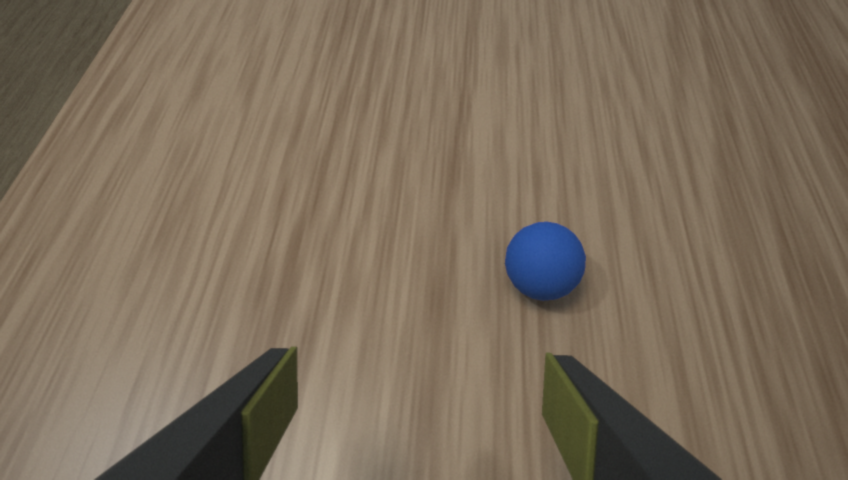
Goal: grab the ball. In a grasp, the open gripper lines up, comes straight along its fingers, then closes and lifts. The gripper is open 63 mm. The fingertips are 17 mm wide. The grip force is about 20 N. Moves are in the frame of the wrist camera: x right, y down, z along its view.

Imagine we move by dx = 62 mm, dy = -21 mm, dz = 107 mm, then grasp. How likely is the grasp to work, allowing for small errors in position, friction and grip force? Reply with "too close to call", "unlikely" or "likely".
likely
